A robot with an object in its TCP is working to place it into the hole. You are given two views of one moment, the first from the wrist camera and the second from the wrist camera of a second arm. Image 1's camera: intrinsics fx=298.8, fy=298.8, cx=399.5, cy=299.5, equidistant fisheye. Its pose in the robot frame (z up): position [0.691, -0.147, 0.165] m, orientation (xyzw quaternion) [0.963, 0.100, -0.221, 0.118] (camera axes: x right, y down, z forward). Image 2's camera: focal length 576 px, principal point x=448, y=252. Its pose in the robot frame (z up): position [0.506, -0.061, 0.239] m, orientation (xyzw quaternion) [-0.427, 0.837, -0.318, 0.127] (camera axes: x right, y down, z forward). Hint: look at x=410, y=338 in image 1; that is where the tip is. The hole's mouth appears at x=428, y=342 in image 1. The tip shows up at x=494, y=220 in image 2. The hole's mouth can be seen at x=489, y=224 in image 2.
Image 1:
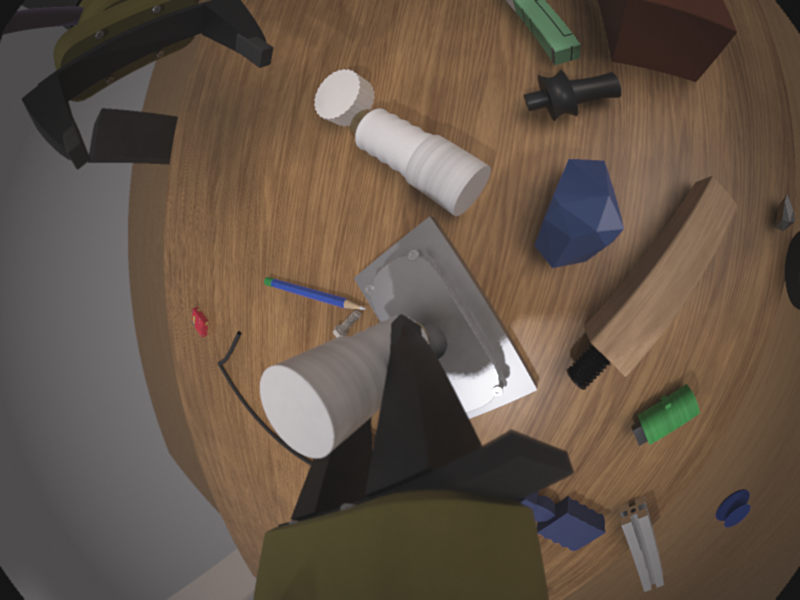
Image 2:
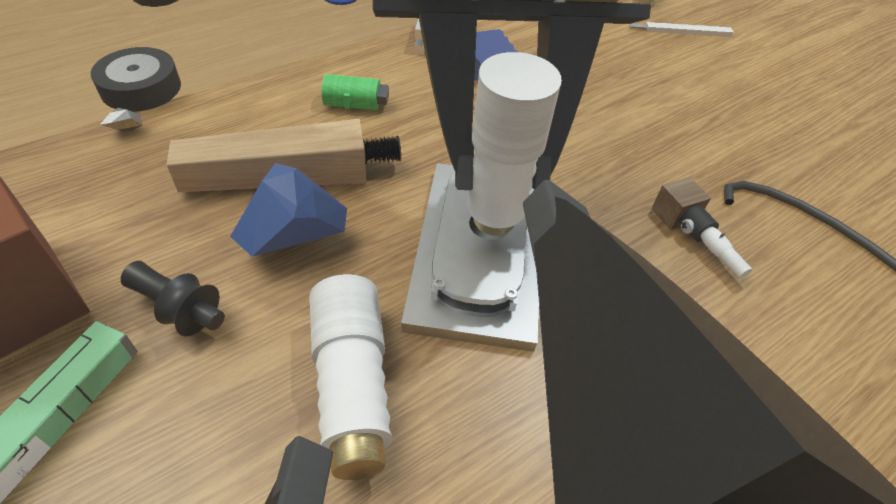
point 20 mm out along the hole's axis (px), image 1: x=413, y=354
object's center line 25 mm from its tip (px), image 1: x=387, y=354
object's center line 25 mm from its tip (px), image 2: x=500, y=183
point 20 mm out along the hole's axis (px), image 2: x=494, y=196
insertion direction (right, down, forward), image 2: [-0.06, 0.64, 0.77]
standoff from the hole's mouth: 0.011 m
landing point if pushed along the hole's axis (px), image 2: x=491, y=235
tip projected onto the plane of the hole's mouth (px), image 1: x=419, y=332

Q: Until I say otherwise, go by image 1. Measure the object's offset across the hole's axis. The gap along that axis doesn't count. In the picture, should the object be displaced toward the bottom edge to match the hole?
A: Yes

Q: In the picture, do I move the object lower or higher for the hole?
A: Move it lower in the picture.

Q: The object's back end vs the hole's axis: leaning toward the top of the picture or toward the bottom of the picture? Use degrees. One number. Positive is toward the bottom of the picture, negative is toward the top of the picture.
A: 0

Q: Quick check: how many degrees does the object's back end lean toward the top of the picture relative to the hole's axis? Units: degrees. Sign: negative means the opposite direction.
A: 0

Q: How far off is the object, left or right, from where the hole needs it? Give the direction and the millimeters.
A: 6 mm left

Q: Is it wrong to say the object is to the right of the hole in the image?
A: Yes

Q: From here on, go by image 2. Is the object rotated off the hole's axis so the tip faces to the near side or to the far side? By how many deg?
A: 1° to the far side
